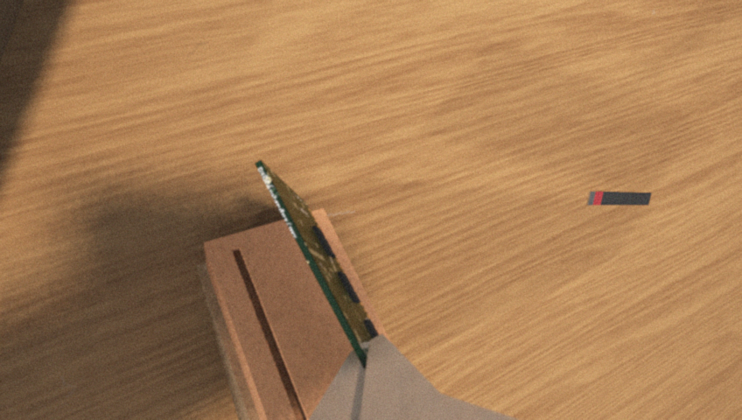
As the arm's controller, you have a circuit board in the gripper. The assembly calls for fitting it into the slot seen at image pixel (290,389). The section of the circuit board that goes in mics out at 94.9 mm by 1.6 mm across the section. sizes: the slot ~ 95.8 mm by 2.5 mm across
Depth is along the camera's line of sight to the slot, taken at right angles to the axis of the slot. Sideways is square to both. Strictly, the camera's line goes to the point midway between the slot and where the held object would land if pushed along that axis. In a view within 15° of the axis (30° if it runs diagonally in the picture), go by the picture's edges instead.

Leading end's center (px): (381, 345)
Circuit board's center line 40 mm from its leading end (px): (360, 351)
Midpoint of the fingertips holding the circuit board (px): (370, 348)
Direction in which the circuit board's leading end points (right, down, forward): [0.13, 0.23, 0.97]
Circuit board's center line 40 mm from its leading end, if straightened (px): (421, 281)
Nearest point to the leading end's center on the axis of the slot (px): (294, 376)
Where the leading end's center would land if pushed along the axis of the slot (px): (372, 359)
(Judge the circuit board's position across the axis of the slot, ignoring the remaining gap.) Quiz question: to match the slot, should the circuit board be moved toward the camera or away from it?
Toward it
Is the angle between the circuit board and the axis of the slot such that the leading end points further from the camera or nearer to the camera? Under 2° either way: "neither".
Further
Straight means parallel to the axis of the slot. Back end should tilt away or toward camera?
away
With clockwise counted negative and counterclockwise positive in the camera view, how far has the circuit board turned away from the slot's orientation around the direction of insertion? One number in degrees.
+3.8°
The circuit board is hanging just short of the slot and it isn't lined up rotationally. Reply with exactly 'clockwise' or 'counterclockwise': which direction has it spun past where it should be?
counterclockwise
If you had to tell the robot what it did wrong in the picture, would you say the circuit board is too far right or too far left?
I'd say it's too far right.
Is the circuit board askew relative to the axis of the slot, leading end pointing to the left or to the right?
Right
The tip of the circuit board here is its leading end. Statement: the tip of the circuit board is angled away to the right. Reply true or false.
true
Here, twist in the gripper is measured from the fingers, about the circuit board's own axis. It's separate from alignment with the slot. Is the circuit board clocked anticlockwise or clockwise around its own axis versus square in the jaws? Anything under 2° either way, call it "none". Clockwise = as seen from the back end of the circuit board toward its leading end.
none
